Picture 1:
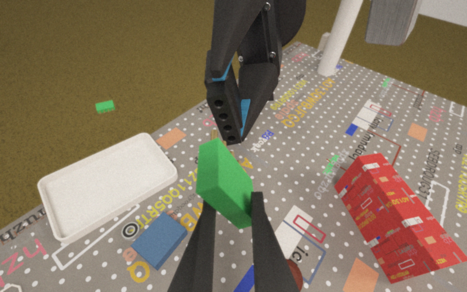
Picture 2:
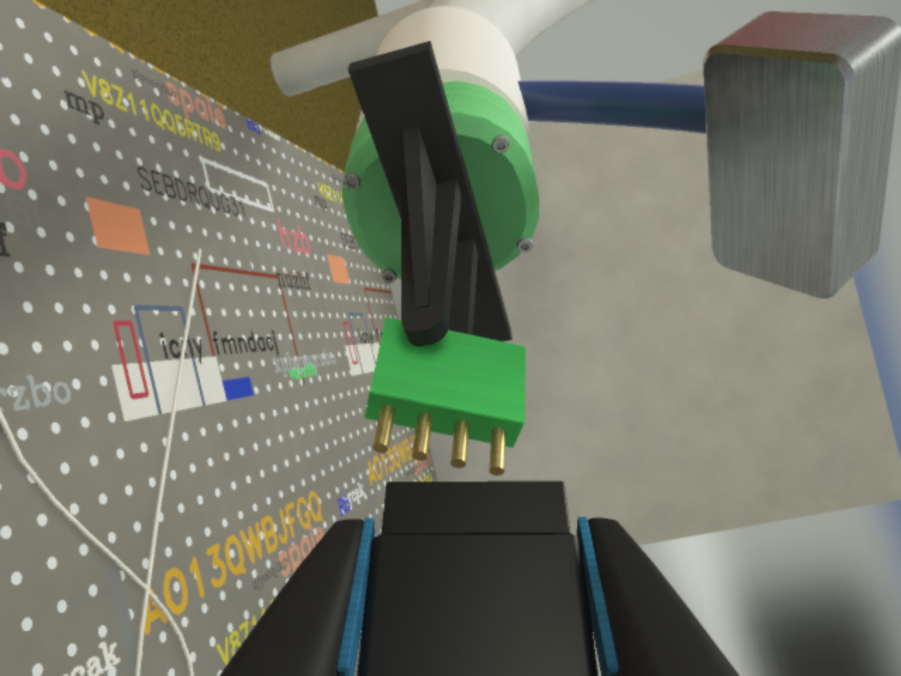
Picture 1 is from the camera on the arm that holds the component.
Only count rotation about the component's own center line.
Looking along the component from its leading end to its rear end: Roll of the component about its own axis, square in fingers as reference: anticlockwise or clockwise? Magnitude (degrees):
Clockwise, 28 degrees
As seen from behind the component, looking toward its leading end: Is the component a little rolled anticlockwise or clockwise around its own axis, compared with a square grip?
Anticlockwise
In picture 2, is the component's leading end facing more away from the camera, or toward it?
Toward
